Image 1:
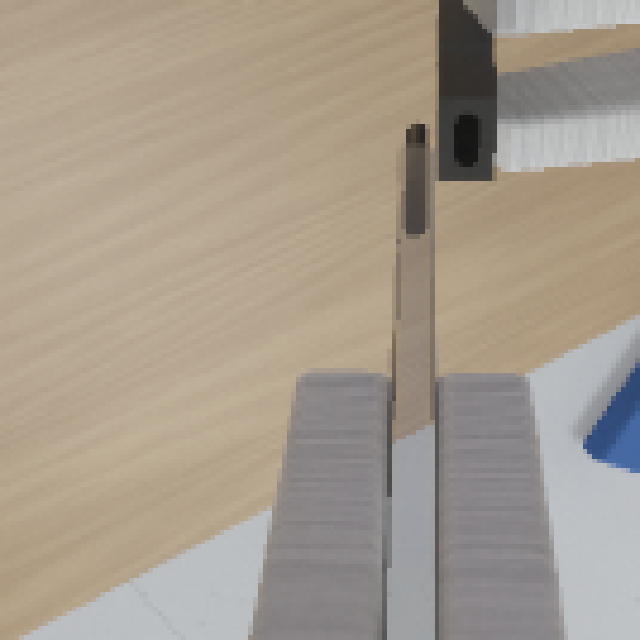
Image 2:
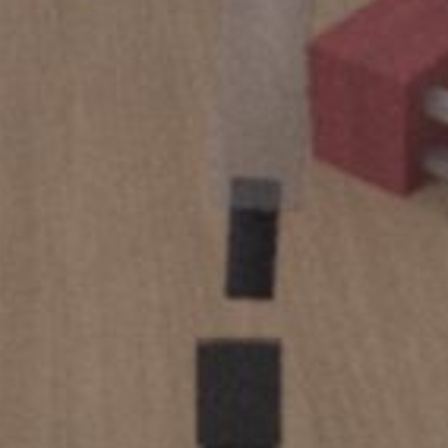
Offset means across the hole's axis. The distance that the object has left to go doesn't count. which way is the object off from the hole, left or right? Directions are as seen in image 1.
left

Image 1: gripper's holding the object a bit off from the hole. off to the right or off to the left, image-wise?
to the left

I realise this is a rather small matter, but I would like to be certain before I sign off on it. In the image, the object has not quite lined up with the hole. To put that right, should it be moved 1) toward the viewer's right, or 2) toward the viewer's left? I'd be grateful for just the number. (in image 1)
1

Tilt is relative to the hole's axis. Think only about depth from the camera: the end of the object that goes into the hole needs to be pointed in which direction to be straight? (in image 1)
Toward the camera

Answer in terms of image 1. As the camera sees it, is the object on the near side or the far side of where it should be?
the near side

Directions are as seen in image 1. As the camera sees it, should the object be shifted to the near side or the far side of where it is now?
the far side

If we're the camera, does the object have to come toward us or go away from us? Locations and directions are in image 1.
away from us
